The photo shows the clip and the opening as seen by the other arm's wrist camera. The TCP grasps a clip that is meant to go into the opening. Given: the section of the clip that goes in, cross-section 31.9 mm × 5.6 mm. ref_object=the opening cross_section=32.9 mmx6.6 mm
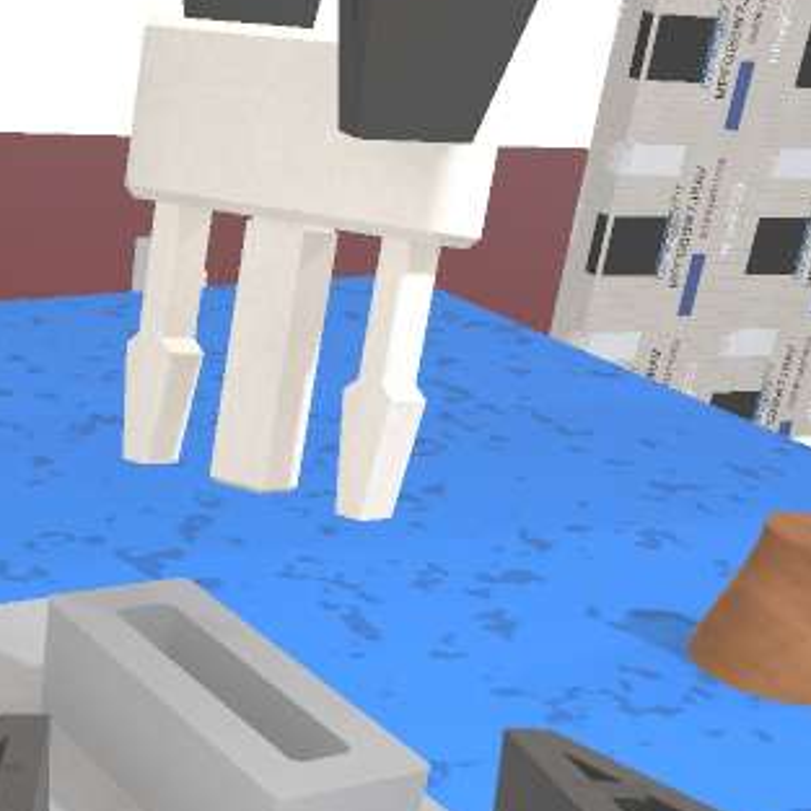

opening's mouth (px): (227, 676)
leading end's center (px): (252, 486)
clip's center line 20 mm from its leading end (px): (286, 270)
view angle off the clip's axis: 82°
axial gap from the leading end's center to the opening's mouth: 14 mm
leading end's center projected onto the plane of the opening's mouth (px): (234, 617)
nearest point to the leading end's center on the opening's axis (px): (245, 539)
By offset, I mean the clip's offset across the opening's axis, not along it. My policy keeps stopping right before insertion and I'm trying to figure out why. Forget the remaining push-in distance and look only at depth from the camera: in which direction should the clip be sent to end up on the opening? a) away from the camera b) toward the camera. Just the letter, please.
b
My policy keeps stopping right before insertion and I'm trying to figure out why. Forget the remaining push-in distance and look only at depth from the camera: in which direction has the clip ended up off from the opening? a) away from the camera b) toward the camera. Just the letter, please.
a
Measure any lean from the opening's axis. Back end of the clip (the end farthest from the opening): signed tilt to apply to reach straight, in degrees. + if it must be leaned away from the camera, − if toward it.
-11°
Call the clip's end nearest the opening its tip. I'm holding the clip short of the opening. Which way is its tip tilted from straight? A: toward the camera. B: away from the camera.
A
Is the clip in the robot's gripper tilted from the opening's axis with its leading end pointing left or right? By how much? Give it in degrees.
1° left
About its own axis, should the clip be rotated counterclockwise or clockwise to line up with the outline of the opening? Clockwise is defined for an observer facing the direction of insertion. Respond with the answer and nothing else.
clockwise
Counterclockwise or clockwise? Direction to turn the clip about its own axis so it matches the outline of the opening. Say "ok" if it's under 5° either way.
clockwise
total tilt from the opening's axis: 11°
